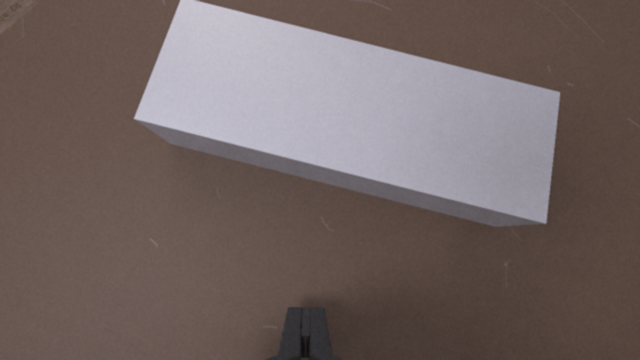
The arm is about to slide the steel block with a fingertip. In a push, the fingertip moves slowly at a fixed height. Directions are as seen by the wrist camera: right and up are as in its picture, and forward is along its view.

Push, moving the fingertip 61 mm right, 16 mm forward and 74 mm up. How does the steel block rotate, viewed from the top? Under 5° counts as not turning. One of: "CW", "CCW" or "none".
CCW

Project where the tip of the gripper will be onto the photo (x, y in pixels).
(433, 149)

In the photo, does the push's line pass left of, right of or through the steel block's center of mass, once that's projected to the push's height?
Right of it
